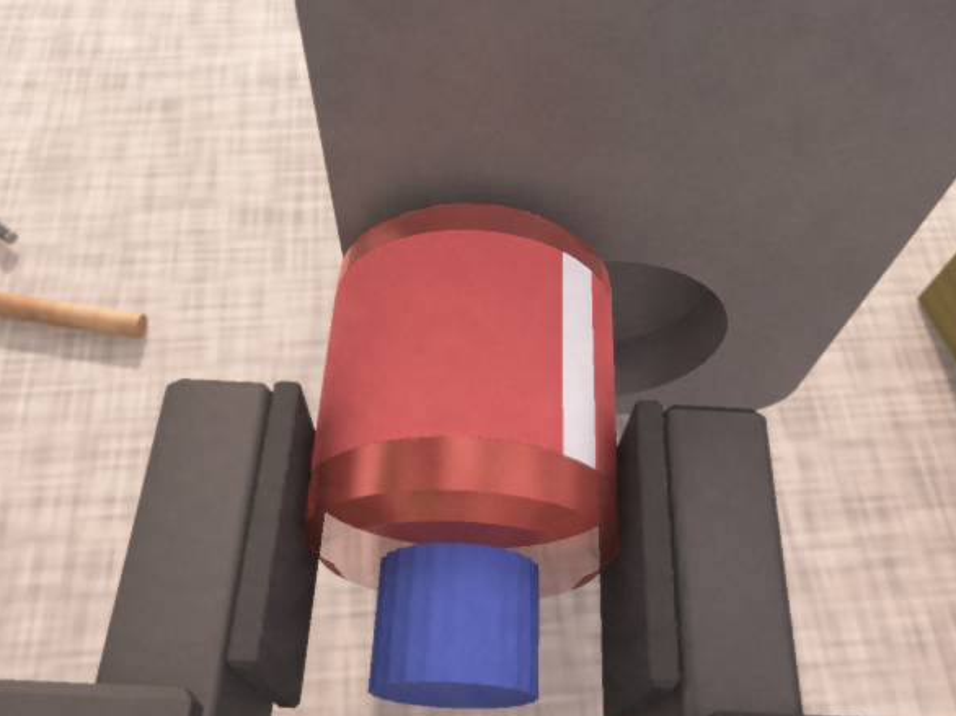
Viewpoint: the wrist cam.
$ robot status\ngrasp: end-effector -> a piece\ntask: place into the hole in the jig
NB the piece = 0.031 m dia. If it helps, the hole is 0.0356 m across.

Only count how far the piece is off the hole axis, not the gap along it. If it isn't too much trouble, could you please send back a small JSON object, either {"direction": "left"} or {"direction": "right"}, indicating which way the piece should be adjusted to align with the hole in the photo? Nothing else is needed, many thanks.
{"direction": "right"}
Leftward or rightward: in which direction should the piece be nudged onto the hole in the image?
Rightward
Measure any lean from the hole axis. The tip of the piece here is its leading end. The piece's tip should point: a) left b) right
a
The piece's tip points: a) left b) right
b
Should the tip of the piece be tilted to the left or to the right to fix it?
The tip should be tilted to the left.
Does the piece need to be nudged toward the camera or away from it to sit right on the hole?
Away from it
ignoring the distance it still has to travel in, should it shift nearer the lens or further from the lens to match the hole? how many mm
further from the lens, 18.5 mm
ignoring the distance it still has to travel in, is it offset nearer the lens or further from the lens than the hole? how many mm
nearer the lens, 18.5 mm
